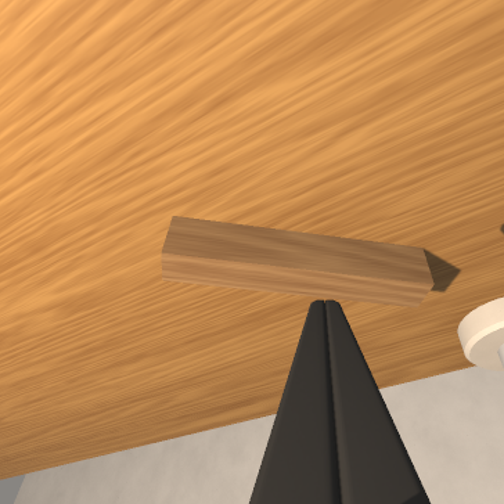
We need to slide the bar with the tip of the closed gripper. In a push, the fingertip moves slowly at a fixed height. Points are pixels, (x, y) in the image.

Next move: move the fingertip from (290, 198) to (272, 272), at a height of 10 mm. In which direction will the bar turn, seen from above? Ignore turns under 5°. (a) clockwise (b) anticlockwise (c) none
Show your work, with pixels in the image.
In the image, it goes mostly down.
The center of mass is at (299, 263). Projected to the push's height, it's at (298, 257).
The push's line passes left of the center of mass.
Pushing down, left of the center of mass, turns it counterclockwise.
Answer: b
